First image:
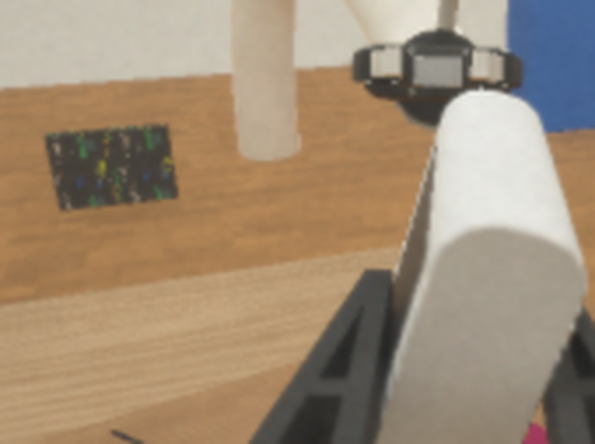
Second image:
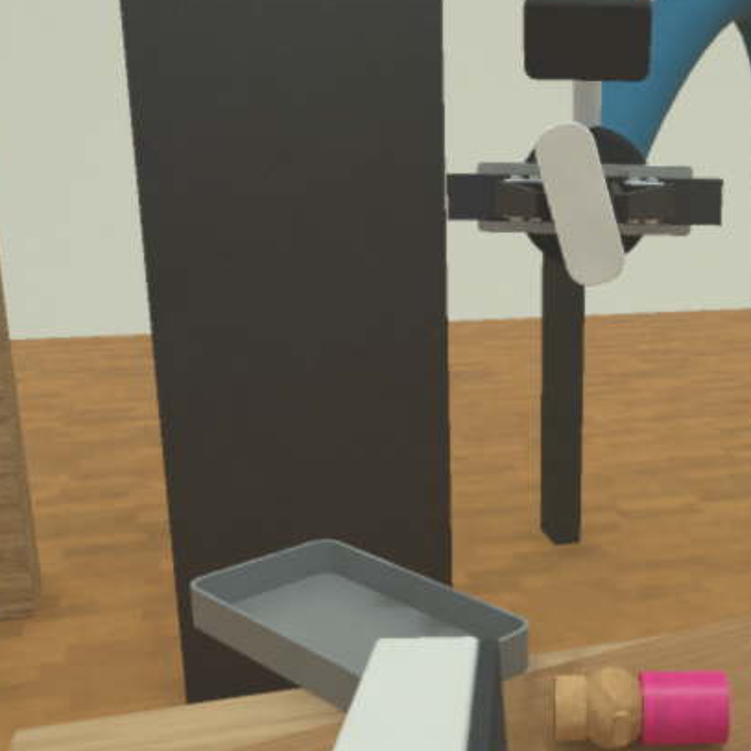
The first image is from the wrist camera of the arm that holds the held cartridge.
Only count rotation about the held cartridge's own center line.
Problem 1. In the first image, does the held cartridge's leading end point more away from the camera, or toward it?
Away

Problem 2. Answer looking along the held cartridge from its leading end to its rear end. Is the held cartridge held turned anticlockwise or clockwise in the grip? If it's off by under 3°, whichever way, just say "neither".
Anticlockwise

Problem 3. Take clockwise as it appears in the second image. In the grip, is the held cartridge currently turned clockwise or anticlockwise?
Anticlockwise
